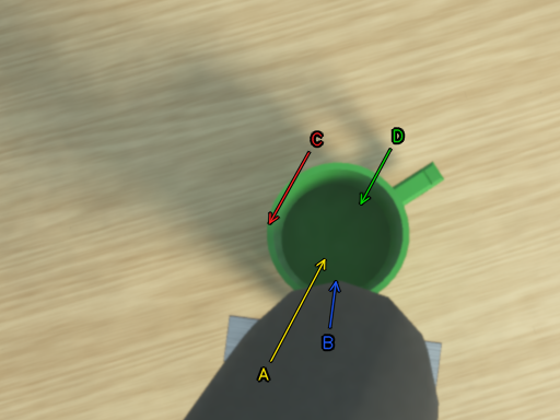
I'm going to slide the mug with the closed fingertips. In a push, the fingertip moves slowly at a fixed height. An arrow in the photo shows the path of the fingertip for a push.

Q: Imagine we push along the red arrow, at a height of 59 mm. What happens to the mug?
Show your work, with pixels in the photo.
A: The push goes from (309, 152) to (269, 222).
In the photo, it goes mostly down.
The center of mass is at (345, 231).
The push's line passes left of the center of mass.
Pushing down, left of the center of mass, turns it counterclockwise.
Answer: It slides, and turns counterclockwise by about 30° (seen from above).
